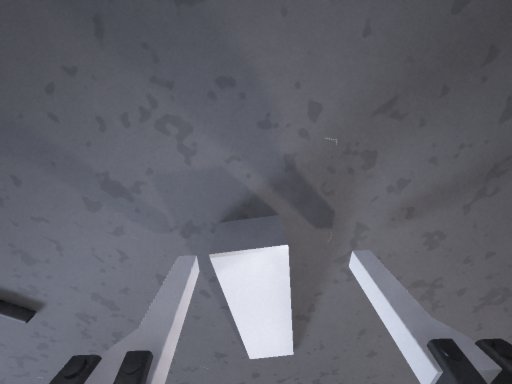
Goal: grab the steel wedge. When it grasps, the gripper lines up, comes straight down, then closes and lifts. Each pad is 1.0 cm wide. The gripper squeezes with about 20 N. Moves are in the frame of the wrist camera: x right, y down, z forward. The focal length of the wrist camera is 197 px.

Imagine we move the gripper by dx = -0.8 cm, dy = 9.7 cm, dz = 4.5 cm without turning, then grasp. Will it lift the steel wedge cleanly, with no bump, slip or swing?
No

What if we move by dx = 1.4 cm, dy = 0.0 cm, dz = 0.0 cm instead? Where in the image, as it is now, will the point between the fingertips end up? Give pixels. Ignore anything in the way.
[304, 261]

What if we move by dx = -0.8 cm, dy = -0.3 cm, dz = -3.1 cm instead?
[259, 286]

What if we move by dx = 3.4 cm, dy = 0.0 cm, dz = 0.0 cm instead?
[346, 261]
